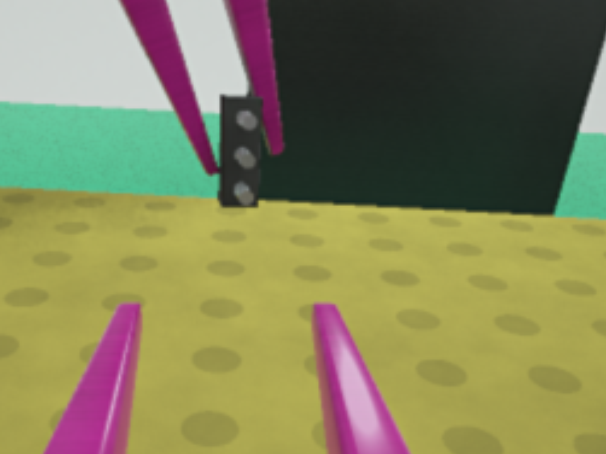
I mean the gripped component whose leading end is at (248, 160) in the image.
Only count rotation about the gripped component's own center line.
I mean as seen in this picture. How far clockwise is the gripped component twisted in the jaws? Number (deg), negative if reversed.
19
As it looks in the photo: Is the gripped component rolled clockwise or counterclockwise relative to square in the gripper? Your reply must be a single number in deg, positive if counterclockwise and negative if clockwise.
-19
